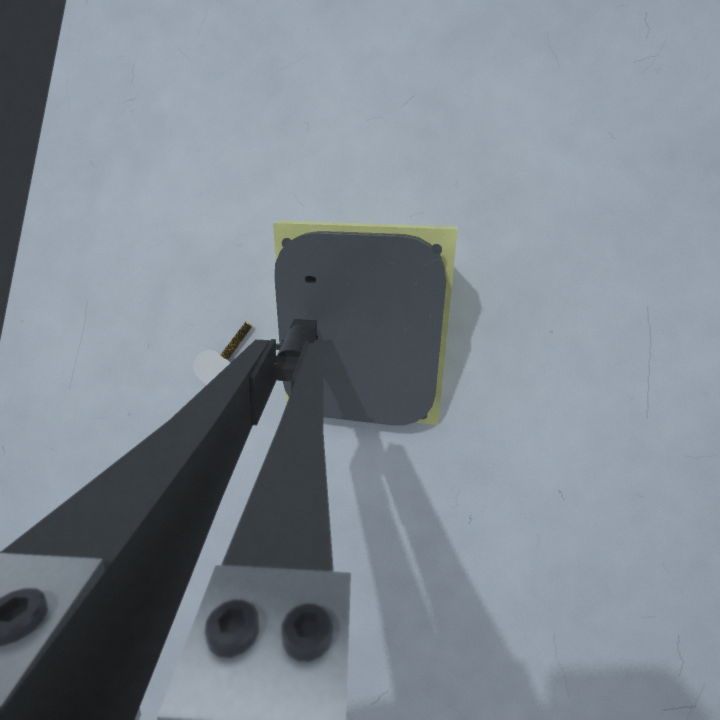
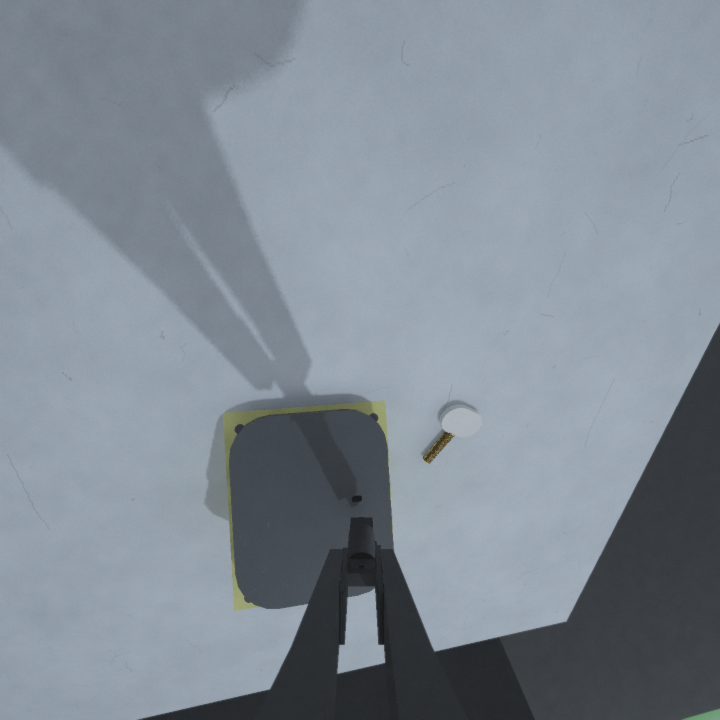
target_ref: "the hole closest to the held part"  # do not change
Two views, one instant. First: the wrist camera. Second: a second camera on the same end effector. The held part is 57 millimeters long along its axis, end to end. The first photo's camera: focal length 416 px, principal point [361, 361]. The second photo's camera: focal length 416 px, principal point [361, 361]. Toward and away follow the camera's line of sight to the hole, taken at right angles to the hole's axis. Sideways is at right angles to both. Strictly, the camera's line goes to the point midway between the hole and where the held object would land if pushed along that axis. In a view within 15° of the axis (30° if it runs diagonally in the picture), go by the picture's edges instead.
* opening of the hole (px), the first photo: [312, 337]
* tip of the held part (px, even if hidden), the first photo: [307, 322]
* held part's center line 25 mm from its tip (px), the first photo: [299, 341]
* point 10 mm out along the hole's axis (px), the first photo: [306, 344]
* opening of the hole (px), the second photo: [356, 498]
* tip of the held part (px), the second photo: [361, 519]
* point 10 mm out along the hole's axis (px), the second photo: [360, 505]
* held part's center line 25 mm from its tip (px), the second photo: [361, 541]
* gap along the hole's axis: 4.9 mm
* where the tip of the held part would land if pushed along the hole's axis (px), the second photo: [359, 516]
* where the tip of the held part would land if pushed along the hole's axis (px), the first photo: [310, 319]

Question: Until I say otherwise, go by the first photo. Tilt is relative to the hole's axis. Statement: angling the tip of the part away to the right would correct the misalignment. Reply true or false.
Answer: true

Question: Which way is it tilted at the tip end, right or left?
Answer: left

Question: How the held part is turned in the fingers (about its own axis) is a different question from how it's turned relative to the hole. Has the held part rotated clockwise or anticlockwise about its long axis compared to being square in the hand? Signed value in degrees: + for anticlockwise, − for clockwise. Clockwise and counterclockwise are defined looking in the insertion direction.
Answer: 0

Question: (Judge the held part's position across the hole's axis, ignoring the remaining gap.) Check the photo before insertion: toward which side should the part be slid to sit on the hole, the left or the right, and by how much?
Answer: The right, 0.8 mm

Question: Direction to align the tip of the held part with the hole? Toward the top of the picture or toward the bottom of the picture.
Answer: down

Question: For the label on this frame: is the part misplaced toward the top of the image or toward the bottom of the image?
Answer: Top

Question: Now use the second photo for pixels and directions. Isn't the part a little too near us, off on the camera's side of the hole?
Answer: No

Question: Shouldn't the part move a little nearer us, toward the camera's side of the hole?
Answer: Yes

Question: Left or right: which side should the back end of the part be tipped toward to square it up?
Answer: Right
